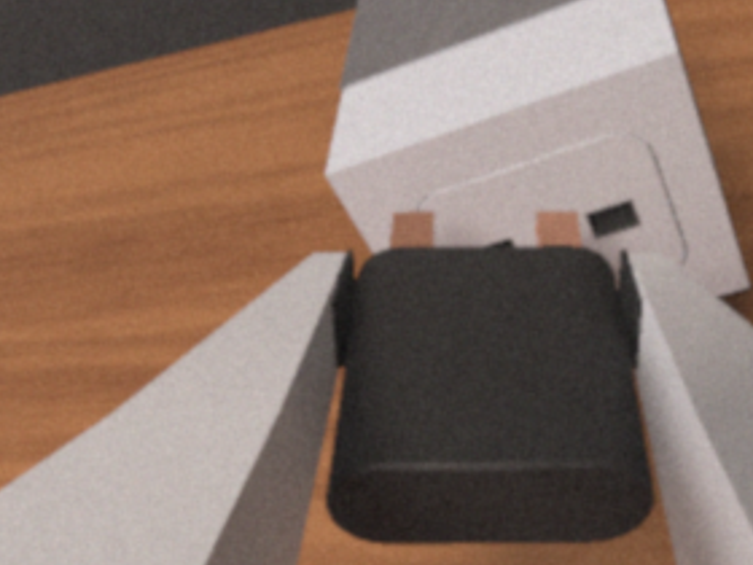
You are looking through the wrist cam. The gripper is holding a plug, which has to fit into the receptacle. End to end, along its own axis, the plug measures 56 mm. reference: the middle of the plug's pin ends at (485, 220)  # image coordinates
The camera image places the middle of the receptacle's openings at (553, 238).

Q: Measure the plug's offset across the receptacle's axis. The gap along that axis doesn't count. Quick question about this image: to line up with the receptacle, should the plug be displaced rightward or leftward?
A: It should be displaced rightward.
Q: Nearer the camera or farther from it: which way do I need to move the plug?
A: Farther from it.
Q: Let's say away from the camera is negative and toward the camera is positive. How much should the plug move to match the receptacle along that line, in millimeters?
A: -15.5 mm
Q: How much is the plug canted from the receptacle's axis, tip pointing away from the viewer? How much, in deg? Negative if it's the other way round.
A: 2.3
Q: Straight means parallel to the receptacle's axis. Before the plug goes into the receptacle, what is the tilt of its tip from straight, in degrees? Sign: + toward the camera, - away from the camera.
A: -2.3°
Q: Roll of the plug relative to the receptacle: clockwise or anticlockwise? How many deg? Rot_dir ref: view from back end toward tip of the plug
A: 22.1 deg clockwise
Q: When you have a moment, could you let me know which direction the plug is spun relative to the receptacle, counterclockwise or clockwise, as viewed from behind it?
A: Clockwise
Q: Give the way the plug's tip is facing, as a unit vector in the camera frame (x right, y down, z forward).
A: [-0.01, -0.63, 0.78]
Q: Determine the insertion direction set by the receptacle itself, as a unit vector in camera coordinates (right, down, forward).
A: [0.00, -0.66, 0.75]
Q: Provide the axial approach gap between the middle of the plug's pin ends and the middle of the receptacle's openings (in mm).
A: 14.3
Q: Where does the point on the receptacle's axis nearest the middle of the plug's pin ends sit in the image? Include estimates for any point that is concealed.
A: (557, 292)
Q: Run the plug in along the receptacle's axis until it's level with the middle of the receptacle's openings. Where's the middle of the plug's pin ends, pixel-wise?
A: (485, 168)
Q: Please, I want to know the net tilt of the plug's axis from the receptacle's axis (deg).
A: 2.5
